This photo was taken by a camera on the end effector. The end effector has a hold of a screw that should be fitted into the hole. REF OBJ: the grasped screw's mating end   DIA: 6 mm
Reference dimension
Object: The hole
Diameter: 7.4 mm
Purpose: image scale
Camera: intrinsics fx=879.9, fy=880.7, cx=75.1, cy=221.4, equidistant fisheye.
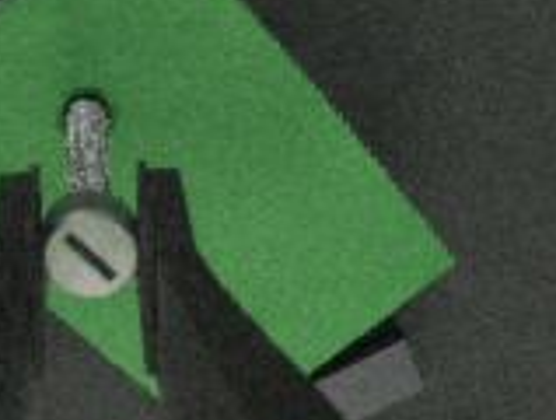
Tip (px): x=86, y=115
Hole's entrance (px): x=86, y=117
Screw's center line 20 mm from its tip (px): x=88, y=168
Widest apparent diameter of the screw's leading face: 37 px
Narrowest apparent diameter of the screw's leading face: 34 px
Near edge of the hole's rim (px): x=85, y=95
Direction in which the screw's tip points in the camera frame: [0.00, -0.47, 0.88]
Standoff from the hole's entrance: 0.2 mm
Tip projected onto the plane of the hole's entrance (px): x=86, y=115
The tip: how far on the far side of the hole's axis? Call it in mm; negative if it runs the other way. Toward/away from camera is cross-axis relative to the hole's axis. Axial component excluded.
-0.3
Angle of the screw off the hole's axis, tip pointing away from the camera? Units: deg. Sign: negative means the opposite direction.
0
